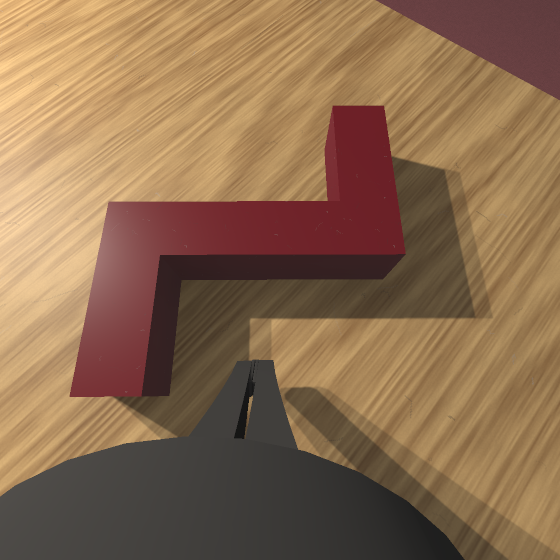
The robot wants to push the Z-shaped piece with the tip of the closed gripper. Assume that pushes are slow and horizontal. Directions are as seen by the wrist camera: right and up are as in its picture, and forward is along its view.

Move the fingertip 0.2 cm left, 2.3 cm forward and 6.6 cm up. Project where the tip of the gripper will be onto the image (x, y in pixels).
[255, 225]

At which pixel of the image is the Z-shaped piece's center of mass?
[255, 243]

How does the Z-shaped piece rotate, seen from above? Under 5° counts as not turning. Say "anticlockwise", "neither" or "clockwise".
neither

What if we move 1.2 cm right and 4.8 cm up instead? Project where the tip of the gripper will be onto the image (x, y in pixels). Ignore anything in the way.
[282, 256]
